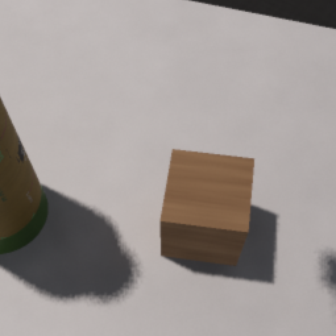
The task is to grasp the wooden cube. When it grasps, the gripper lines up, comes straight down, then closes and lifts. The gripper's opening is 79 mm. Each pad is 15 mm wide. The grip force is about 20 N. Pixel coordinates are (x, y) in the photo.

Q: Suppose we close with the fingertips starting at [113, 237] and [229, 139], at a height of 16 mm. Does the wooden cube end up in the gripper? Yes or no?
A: No
